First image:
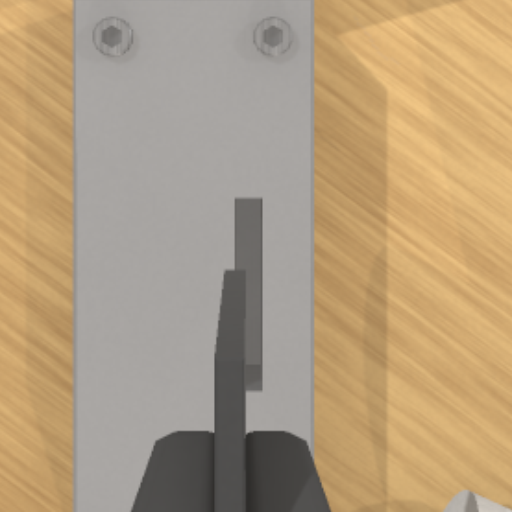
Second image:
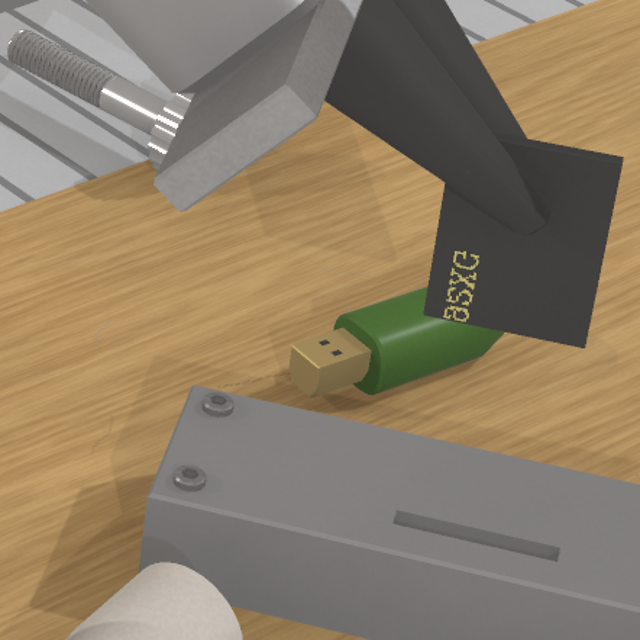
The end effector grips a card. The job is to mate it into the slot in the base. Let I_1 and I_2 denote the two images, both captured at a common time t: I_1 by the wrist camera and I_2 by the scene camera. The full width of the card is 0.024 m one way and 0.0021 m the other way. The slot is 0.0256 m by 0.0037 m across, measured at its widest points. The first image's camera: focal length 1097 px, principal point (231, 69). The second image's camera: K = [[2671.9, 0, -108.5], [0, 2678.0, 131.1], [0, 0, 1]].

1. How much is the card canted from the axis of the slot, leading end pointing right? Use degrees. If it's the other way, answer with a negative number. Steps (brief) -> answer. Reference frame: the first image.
Leading end at (235, 391)
20 mm back along its center line: (232, 466)
If it were straight, that would be at (234, 465)
The difference has a component of 2.1 px left
At about 12.55 px/mm, that's 2.1 / 12.55 = 0.2 mm
Its tail end leans asin(0.2 / 20) = 1° that way, so its leading end points right
Answer: 1
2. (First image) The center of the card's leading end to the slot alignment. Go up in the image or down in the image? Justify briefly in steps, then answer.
Leading end at (235, 391), slot at (248, 294)
Gap along the axis ≈ 37.6 mm
Pushed straight in, it lands at (236, 307)
Its miss has a component of 13.3 px down in the image
Scale that way ≈ 7.54 px/mm
Offset = 13.3 / 7.54 = 1.8 mm
Answer: up
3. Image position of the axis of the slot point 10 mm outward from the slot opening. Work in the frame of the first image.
(249, 311)
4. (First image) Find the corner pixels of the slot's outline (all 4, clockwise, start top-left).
(234, 198), (262, 198), (262, 391), (234, 390)
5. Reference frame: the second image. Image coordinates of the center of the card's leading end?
(504, 328)
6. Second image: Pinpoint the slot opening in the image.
(476, 535)
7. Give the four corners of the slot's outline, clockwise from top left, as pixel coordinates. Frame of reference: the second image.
(396, 509), (560, 547), (557, 562), (392, 523)
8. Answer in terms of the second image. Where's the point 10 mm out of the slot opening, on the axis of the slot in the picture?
(486, 484)
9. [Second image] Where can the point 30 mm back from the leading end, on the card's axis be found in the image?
(536, 155)
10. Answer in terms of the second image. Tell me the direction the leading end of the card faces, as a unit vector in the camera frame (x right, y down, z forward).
[-0.04, 0.87, 0.50]
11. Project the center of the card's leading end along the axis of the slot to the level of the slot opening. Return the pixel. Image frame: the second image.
(466, 526)
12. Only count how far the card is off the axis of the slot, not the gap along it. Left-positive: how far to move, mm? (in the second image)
-1.7 mm
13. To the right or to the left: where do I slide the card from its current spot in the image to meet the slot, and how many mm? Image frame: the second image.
To the right, 1.7 mm
